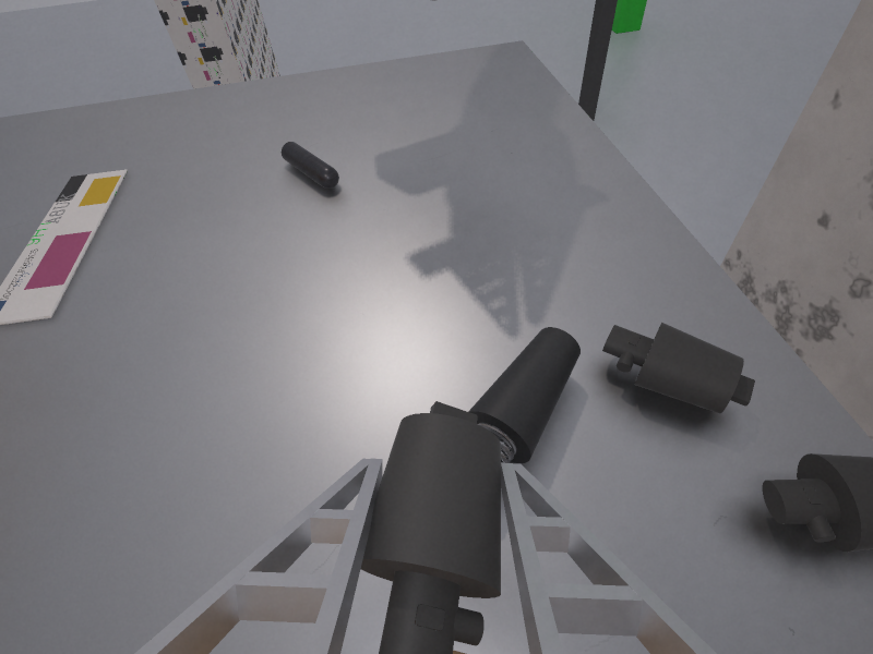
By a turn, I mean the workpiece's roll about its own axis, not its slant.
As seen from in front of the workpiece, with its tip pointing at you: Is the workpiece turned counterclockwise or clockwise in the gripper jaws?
counterclockwise
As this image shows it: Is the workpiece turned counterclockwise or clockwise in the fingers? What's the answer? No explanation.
clockwise
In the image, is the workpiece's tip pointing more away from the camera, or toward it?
away
